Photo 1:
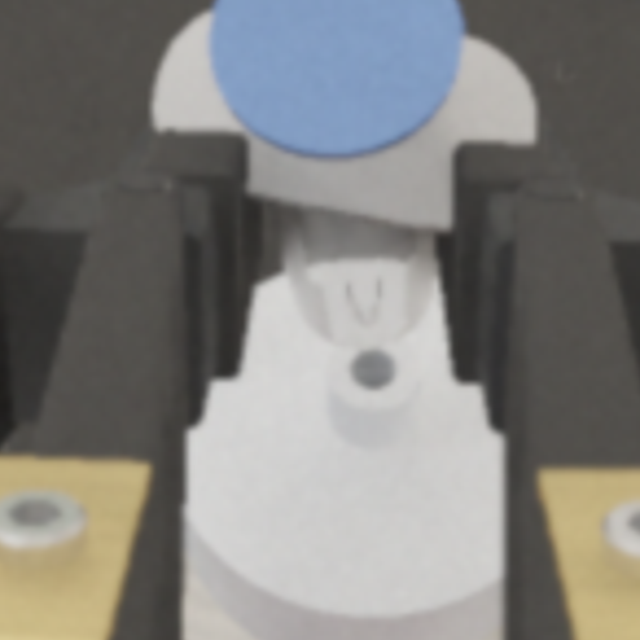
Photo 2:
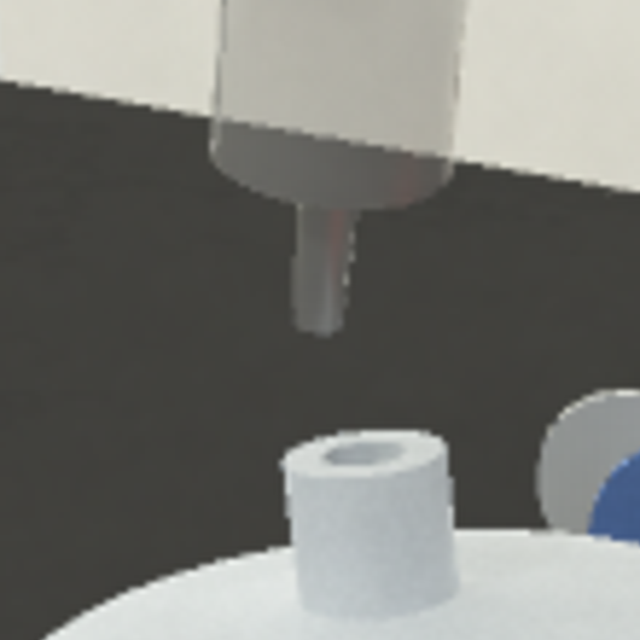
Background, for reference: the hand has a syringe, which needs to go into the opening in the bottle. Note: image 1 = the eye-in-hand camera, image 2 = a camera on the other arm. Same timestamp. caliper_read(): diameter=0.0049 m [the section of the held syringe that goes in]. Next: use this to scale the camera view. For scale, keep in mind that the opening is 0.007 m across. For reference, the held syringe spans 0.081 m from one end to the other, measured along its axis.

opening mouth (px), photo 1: (373, 369)
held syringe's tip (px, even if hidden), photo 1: (366, 313)
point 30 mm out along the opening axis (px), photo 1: (378, 246)
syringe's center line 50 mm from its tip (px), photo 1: (350, 173)
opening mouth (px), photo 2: (364, 453)
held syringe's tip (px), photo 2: (317, 322)
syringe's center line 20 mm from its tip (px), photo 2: (337, 86)
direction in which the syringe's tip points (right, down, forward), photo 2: [-0.12, 0.81, 0.58]
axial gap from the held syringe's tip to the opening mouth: 11.0 mm
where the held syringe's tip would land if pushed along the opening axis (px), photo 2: (332, 454)
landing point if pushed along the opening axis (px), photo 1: (365, 354)

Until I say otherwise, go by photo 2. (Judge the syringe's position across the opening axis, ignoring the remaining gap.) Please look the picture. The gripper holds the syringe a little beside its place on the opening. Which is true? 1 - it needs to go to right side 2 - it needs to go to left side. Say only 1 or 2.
1

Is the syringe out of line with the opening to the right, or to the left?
left

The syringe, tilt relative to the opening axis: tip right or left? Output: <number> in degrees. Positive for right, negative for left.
-10

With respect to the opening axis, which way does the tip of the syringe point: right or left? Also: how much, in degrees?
left, 10°

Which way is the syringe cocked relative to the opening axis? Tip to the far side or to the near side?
far side

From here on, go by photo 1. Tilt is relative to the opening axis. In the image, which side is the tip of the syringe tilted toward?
Right

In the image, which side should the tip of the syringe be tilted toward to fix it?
Left

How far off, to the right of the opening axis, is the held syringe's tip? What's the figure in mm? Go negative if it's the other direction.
-1.3

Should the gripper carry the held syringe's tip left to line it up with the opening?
no
